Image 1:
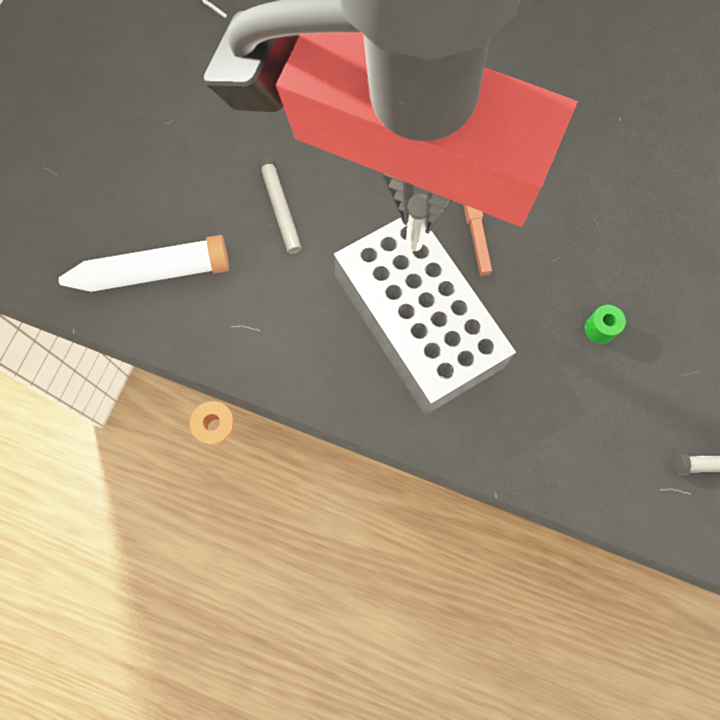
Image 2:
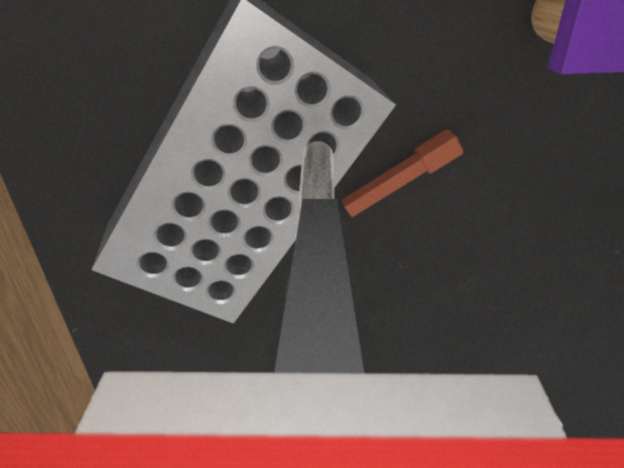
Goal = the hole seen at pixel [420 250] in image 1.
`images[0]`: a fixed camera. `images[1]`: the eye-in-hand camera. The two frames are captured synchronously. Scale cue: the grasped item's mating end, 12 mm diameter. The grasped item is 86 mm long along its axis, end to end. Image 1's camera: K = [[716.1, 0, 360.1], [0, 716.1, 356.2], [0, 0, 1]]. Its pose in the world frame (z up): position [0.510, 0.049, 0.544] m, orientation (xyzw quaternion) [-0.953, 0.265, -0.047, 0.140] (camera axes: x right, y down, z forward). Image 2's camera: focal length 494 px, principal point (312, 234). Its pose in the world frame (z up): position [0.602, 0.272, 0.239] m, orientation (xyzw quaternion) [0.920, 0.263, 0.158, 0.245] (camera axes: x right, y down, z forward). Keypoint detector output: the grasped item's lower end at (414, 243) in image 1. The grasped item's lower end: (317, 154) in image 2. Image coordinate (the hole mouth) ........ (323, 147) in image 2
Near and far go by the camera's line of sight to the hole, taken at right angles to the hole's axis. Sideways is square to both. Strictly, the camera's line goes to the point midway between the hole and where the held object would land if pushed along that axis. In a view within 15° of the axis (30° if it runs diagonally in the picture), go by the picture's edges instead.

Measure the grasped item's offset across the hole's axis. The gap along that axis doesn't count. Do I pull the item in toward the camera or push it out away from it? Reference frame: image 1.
Push it out away from the camera, 4 mm.
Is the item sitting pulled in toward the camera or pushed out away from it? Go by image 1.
Pulled in toward the camera, 4 mm.
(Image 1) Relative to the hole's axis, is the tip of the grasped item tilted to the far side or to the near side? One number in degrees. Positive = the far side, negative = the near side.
10
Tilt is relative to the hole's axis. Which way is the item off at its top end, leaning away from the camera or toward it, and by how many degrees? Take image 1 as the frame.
Toward the camera, 10°
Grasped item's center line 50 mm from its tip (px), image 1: (417, 223)
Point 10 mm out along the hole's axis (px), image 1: (422, 244)
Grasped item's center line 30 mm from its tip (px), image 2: (316, 191)
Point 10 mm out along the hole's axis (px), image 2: (327, 156)
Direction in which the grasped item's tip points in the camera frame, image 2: [0.02, -0.56, 0.83]
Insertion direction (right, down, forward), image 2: [-0.16, -0.53, 0.83]
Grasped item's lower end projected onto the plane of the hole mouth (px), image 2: (310, 137)
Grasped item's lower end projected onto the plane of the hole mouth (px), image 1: (412, 254)
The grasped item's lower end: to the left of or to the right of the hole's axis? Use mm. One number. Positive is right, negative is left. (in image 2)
-3
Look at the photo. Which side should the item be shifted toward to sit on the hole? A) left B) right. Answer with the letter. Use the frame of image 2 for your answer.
B
